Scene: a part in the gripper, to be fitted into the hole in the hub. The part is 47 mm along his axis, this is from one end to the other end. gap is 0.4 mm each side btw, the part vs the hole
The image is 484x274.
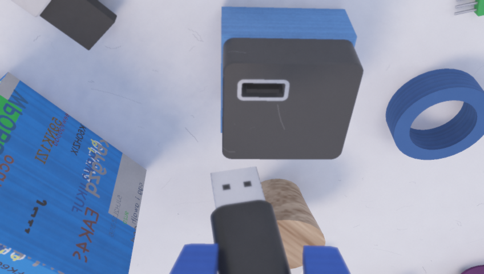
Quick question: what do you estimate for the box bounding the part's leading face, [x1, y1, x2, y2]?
[210, 165, 256, 183]
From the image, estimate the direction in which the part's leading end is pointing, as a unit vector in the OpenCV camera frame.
[-0.17, -0.67, 0.72]
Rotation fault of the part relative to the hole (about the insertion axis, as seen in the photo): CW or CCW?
CCW
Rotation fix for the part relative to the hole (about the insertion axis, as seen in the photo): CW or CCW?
CW
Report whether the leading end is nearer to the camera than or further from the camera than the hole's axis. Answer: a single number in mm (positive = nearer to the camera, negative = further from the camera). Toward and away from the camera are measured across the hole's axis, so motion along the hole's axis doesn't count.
-7.1
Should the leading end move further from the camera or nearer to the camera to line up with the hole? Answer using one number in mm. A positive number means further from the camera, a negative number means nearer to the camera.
-7.1
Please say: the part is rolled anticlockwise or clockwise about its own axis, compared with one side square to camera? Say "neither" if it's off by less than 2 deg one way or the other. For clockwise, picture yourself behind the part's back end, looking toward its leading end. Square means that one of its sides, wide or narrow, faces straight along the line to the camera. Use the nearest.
Clockwise
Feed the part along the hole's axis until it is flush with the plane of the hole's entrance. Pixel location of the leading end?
(232, 111)
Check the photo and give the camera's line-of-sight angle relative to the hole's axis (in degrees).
37
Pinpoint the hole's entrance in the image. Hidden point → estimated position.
(263, 90)
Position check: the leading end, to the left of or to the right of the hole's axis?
Left
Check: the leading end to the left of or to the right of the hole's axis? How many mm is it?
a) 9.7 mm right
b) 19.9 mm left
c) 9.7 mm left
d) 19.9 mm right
c
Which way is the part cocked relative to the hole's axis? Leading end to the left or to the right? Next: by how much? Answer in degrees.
8 deg left
